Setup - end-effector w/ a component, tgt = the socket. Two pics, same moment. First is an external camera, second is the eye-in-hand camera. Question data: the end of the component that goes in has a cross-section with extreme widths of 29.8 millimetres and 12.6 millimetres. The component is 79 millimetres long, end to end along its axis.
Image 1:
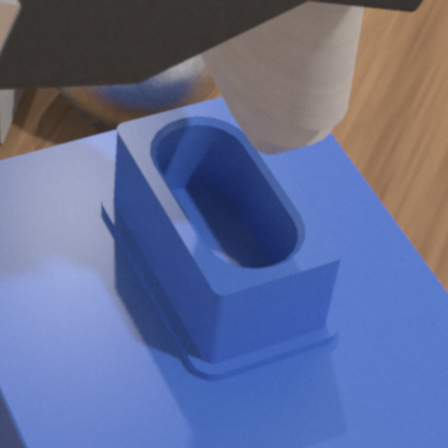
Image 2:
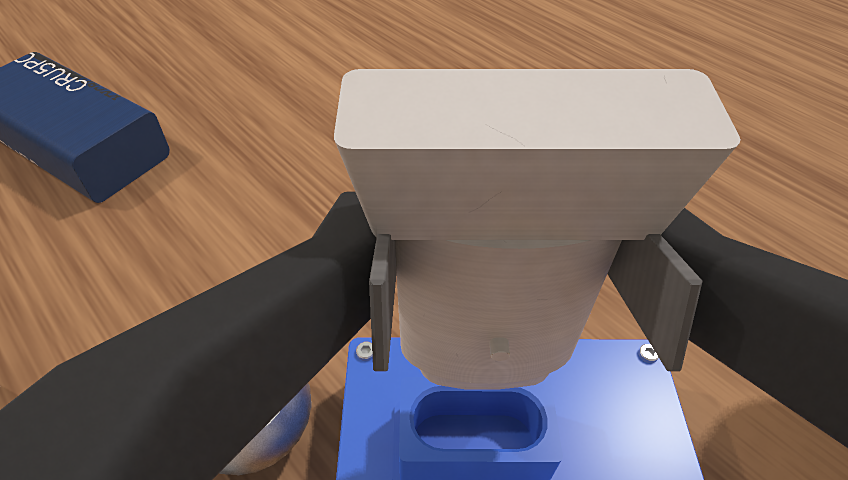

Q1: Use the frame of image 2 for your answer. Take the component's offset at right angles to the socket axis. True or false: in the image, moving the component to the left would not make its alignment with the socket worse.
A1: False
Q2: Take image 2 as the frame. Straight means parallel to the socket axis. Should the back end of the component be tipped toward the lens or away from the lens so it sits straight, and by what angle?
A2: Away from the lens, 2°
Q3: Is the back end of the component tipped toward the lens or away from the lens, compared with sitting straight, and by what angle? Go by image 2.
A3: Toward the lens, 2°
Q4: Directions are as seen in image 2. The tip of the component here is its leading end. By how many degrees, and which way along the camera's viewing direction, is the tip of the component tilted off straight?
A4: 2° away from the camera
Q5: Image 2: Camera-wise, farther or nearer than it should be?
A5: Farther
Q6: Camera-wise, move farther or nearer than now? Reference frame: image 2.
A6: Nearer
